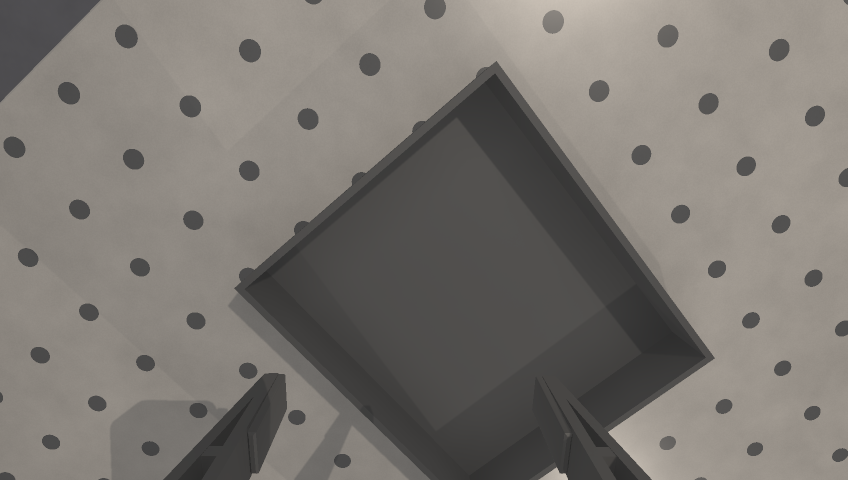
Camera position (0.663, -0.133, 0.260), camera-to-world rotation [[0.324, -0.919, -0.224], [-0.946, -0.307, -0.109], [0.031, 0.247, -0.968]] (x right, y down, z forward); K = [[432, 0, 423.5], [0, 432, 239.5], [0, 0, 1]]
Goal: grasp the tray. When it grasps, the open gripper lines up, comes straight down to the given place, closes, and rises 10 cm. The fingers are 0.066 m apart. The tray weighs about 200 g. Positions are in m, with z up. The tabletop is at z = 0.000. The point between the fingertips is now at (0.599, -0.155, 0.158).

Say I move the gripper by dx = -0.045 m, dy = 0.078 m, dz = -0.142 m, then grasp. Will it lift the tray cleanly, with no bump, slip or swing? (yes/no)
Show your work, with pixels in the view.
Open fingertips: (204, 277) and (317, 279)
Their height above the table: 0.017 m
Way in: clear.
The fingers overlap it by 0.020 m from their tips.
Width at the pads: 0.010 m
Once gripped, the pads press on it about 20° from head-on.
Weight: about 200 g
Center of mass: (477, 306), 0.134 m horizontally from the middle of where it's gripped
The pads can hold that.
Answer: yes

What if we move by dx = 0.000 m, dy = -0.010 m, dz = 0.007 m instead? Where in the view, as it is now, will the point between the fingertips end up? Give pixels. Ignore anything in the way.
(450, 418)

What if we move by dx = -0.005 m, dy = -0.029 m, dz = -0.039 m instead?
(481, 362)

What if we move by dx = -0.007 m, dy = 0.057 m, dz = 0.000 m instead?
(192, 354)

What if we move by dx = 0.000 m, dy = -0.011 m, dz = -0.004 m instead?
(448, 394)
